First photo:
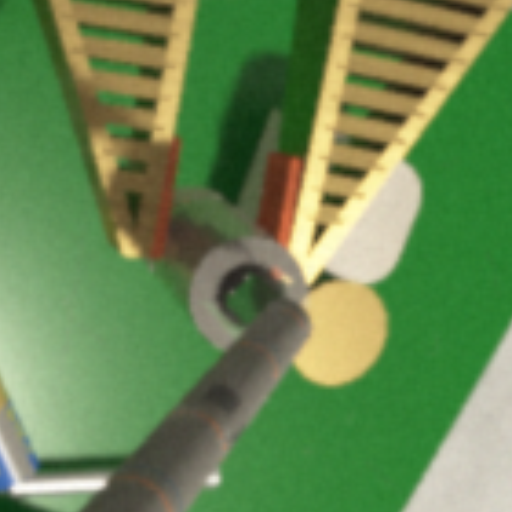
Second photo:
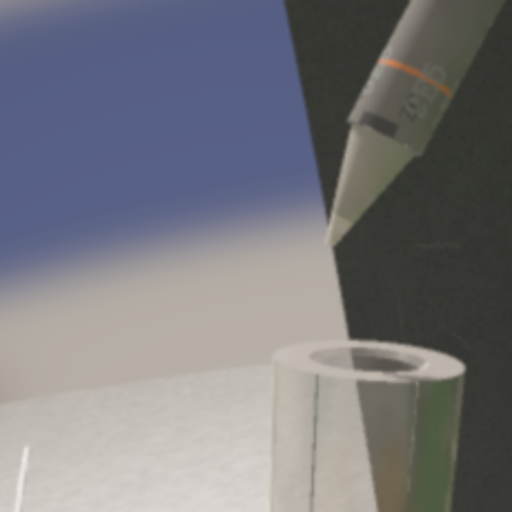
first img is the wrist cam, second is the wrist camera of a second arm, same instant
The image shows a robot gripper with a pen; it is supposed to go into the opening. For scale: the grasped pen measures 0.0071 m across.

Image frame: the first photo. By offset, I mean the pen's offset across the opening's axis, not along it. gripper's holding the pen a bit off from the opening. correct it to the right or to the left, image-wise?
to the left

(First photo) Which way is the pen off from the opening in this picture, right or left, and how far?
Right, 4.4 mm
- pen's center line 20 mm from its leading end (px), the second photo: x=429, y=53
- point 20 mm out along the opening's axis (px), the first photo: x=283, y=330
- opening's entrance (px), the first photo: x=250, y=296
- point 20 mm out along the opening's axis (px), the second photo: x=380, y=147
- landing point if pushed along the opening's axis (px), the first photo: x=279, y=292
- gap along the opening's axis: 10.8 mm
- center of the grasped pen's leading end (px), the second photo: x=329, y=244
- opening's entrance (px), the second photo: x=369, y=359

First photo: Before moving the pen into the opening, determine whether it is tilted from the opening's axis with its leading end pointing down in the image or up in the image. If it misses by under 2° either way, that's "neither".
neither

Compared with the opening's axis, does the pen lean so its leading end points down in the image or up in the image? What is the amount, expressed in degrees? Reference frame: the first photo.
down, 1°
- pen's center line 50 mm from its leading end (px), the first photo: x=228, y=395
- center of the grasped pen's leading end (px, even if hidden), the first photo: x=298, y=310
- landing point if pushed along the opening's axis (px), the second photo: x=324, y=359

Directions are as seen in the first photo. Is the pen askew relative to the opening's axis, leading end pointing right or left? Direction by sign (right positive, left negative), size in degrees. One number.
24

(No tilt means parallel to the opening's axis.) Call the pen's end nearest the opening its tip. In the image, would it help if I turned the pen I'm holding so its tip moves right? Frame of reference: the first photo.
No
